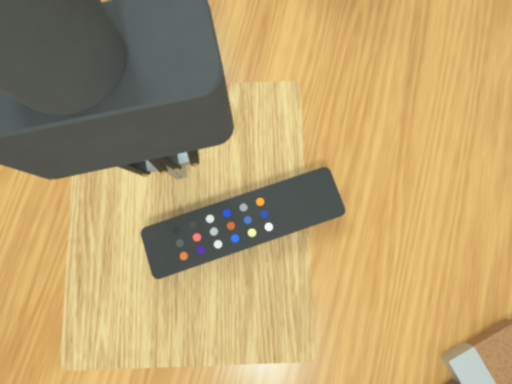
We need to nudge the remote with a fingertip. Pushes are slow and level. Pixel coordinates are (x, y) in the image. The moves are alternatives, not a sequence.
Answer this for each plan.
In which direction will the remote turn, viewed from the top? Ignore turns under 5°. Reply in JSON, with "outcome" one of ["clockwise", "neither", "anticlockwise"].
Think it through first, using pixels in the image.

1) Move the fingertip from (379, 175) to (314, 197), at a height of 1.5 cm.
Center of mass: (243, 222)
The line of the push goes through the center of mass.
That leaves almost no lever to turn it.
Answer: {"outcome": "neither"}

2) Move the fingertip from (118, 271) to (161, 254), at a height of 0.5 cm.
Center of mass: (243, 222)
The line of the push goes through the center of mass.
That leaves almost no lever to turn it.
Answer: {"outcome": "neither"}

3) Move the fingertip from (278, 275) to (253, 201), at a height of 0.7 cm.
Center of mass: (243, 222)
Looking along the push, its line passes 1.5 cm right of the center of mass.
Pushing on the right turns it counterclockwise.
Answer: {"outcome": "anticlockwise"}

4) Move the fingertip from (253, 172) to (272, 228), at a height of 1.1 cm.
Center of mass: (243, 222)
Looking along the push, its line passes 2.3 cm left of the center of mass.
Pushing on the left turns it clockwise.
Answer: {"outcome": "clockwise"}

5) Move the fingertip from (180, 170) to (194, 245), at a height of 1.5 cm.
Center of mass: (243, 222)
Looking along the push, its line passes 4.8 cm right of the center of mass.
Pushing on the right turns it counterclockwise.
Answer: {"outcome": "anticlockwise"}

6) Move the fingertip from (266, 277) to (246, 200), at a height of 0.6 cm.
Center of mass: (243, 222)
Looking along the push, its line passes 0.7 cm right of the center of mass.
Pushing on the right turns it counterclockwise.
Answer: {"outcome": "anticlockwise"}

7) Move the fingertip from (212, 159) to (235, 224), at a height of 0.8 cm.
Center of mass: (243, 222)
Looking along the push, its line passes 0.8 cm right of the center of mass.
Pushing on the right turns it counterclockwise.
Answer: {"outcome": "anticlockwise"}

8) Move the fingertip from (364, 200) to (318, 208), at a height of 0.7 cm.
Center of mass: (243, 222)
Looking along the push, its line passes 0.1 cm right of the center of mass.
That leaves almost no lever to turn it.
Answer: {"outcome": "neither"}
